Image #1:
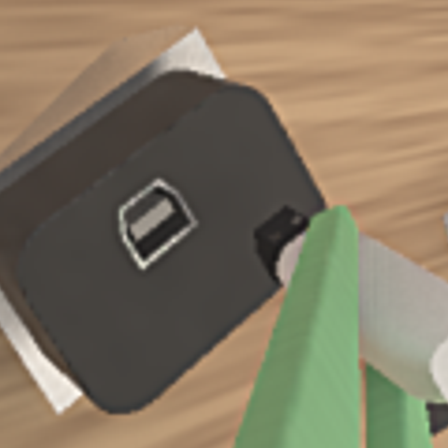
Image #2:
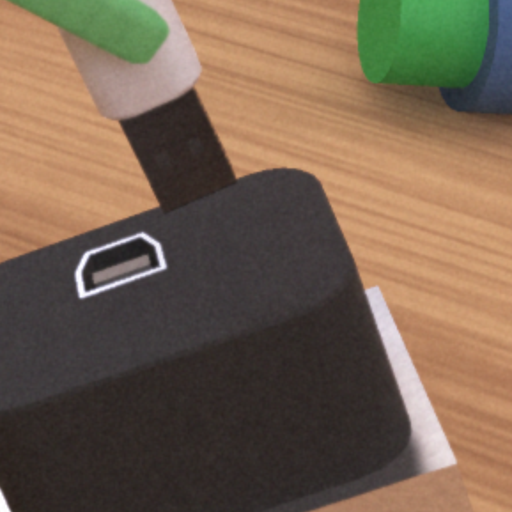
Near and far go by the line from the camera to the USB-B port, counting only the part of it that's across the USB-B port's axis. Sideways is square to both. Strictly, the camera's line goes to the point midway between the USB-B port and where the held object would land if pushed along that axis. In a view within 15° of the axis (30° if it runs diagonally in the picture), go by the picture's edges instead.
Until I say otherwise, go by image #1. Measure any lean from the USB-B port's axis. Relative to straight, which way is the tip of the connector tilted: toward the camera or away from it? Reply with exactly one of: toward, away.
away

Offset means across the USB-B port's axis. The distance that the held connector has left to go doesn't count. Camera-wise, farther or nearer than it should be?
Farther

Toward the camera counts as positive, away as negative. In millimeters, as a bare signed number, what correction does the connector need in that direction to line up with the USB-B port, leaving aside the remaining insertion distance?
13.3

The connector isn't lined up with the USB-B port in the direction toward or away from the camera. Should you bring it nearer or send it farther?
Nearer

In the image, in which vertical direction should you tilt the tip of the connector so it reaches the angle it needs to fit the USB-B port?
Down

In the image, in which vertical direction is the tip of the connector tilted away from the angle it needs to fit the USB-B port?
Up

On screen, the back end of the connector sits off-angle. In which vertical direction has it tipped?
Down
